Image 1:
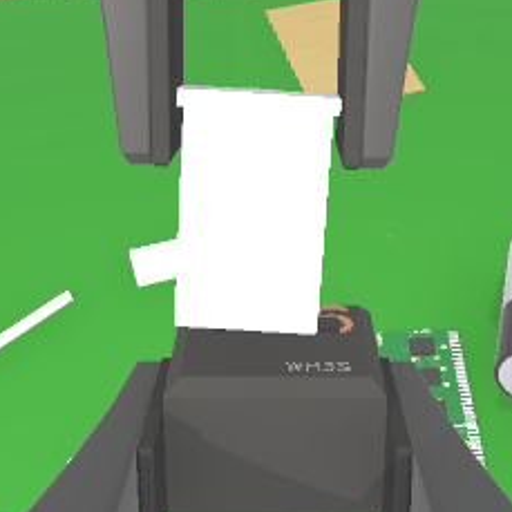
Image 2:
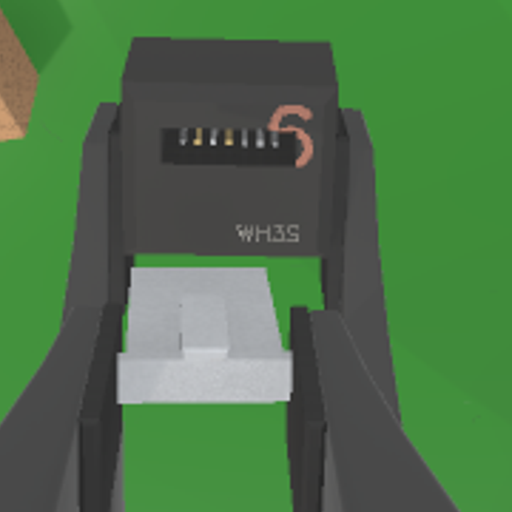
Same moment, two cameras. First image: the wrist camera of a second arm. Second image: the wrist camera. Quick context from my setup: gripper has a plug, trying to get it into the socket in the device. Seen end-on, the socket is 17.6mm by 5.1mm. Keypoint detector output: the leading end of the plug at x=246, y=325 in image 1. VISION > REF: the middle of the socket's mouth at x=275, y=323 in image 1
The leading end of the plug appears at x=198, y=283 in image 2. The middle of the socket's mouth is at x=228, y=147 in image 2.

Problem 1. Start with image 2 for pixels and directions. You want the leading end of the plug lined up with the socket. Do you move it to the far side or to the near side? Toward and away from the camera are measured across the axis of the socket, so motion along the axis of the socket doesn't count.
Near side
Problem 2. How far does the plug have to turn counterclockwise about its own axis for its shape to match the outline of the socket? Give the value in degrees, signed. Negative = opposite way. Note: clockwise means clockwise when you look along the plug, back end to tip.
0
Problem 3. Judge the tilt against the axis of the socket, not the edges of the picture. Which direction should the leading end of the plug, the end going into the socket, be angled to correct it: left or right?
right
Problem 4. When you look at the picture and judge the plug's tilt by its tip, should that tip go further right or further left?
The tip should go further right.
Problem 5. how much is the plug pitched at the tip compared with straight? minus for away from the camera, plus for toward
-8°
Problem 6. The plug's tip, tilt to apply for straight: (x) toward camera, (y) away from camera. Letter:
x
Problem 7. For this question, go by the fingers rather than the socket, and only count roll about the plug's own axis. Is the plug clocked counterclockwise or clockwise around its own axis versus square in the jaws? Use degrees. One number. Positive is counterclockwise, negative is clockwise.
0
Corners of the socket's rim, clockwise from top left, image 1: x=213, y=316, x=337, y=316, x=339, y=332, x=211, y=332
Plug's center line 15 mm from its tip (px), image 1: x=253, y=204
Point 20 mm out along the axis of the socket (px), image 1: x=275, y=187
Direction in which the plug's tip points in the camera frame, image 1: [-0.06, 0.97, 0.23]
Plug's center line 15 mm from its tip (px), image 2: x=201, y=330
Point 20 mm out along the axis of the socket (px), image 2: x=226, y=215
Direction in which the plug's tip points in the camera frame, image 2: [-0.09, -0.28, 0.95]
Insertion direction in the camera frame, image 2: [-0.02, -0.40, 0.91]
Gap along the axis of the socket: 8 mm
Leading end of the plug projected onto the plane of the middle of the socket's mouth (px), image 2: x=200, y=255
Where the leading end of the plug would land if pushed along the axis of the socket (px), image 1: x=246, y=380
